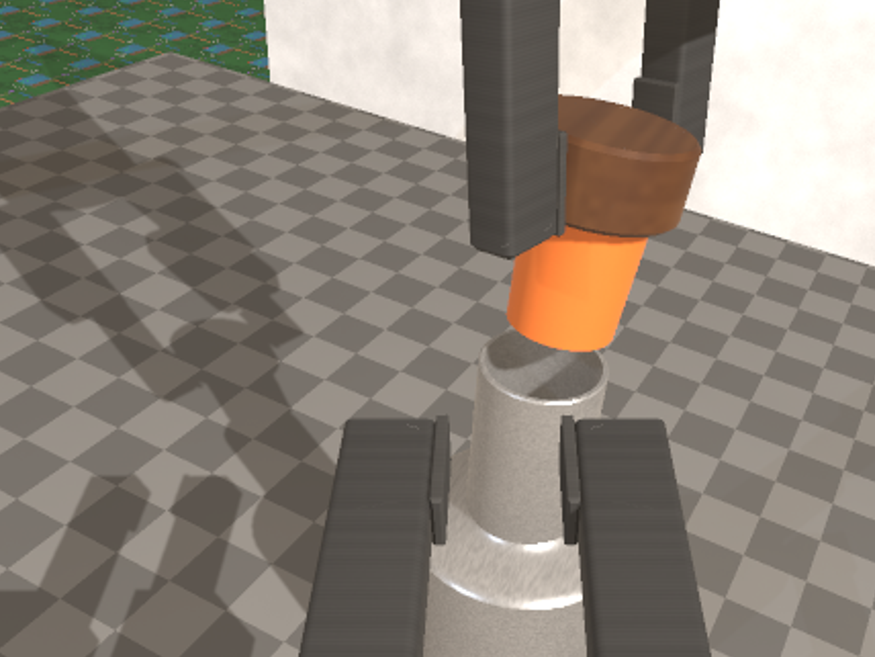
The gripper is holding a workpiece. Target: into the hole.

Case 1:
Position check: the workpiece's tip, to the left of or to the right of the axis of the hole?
Right
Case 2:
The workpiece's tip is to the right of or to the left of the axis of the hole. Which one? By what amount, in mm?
2.1 mm right
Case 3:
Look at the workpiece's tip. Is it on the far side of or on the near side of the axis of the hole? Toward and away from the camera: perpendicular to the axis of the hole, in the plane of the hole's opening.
Far side
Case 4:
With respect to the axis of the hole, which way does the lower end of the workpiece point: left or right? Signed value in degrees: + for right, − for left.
-5
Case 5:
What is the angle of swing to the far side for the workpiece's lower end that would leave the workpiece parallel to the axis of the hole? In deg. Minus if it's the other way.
7
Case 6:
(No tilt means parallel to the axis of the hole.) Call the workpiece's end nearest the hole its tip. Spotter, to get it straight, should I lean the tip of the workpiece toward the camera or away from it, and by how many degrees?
Away from the camera, 7°
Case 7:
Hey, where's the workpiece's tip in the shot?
[560, 323]
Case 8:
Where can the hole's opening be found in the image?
[544, 362]
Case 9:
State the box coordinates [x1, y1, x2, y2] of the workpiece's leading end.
[506, 297, 613, 351]
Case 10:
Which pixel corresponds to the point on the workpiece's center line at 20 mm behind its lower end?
[582, 233]
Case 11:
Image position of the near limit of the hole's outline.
[538, 398]
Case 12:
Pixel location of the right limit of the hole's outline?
[603, 371]
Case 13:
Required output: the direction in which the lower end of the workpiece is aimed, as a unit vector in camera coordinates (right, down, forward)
[-0.19, 0.81, 0.55]
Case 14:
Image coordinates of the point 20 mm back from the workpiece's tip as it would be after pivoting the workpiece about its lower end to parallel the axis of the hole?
[573, 237]
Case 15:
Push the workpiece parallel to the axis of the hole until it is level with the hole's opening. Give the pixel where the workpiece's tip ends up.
[554, 355]
